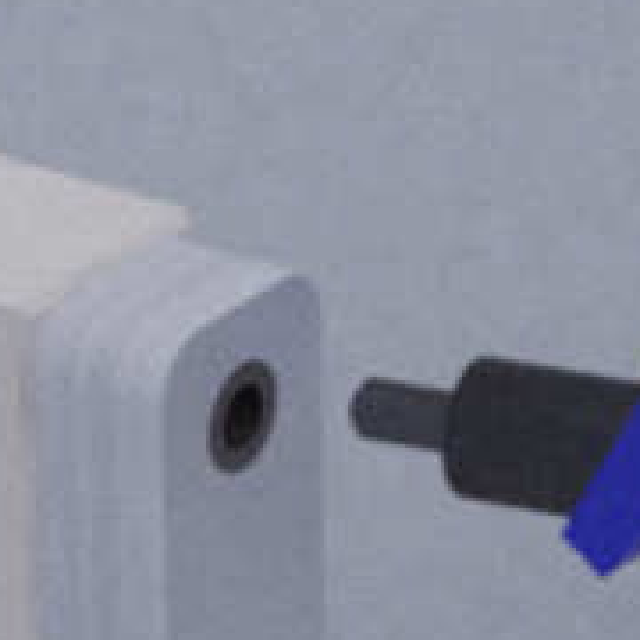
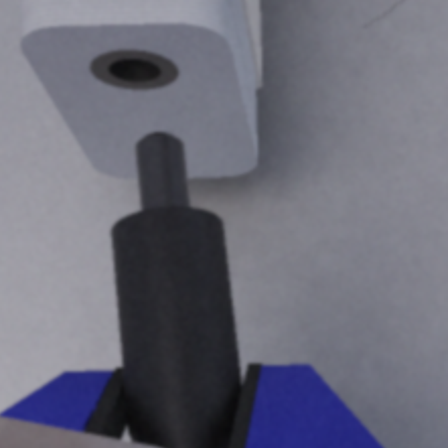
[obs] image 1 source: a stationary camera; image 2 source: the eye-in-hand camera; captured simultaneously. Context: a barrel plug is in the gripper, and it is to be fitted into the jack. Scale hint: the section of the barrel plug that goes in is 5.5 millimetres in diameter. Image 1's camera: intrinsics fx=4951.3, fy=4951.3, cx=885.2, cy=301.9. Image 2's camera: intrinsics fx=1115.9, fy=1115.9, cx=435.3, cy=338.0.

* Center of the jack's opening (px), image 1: (242, 416)
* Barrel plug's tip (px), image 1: (360, 406)
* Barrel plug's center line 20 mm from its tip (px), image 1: (571, 444)
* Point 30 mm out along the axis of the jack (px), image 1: (541, 506)
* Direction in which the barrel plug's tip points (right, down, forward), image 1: [-0.92, -0.15, 0.37]
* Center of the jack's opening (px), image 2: (134, 70)
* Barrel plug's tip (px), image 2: (158, 139)
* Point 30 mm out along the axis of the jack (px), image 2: (135, 318)
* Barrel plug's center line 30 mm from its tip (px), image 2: (184, 394)
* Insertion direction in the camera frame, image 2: [-0.06, -0.97, 0.23]
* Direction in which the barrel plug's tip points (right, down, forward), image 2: [-0.16, -0.95, 0.27]
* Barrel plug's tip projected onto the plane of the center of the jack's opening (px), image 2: (158, 60)
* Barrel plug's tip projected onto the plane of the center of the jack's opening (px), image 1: (264, 377)
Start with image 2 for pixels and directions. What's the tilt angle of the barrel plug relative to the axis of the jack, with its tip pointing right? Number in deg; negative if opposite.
-5
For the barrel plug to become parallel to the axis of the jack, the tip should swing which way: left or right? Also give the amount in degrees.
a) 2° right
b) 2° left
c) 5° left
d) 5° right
d
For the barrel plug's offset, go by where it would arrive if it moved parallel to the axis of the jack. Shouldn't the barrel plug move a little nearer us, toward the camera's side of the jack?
No
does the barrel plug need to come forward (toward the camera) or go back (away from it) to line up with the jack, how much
back, 3 mm
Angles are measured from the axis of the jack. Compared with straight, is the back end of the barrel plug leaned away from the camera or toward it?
Toward the camera
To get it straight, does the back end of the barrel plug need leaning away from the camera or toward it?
Away from the camera
